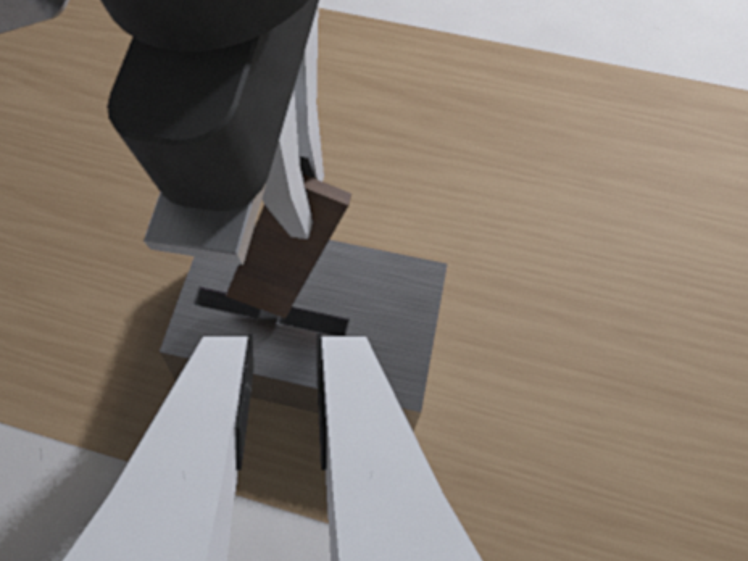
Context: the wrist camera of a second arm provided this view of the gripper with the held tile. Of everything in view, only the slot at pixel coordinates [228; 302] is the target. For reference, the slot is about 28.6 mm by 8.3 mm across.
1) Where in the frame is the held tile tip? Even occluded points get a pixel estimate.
[257, 301]

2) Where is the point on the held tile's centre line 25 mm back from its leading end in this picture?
[274, 267]

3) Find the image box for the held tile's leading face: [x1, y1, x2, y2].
[225, 284, 288, 318]

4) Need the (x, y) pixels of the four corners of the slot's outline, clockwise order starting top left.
[199, 287], [262, 301], [257, 318], [193, 304]

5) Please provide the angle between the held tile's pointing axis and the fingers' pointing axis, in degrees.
31

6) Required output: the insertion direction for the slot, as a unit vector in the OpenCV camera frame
[0.03, 0.48, 0.88]

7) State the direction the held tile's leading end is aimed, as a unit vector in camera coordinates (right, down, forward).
[-0.31, 0.58, 0.75]

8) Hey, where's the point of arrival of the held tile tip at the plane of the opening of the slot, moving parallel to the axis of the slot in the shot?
[258, 309]

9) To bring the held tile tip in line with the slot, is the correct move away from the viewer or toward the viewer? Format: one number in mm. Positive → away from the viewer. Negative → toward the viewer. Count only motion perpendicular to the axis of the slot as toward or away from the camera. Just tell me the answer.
+6.4

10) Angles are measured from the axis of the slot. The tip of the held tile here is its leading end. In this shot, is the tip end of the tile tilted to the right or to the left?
It's tilted to the left.

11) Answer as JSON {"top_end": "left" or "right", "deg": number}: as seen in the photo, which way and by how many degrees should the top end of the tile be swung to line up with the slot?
{"top_end": "left", "deg": 21}

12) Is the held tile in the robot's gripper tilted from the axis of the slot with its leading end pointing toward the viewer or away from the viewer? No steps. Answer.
Toward

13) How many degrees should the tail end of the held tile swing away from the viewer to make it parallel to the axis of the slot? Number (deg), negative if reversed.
-4

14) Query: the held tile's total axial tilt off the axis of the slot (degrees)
22
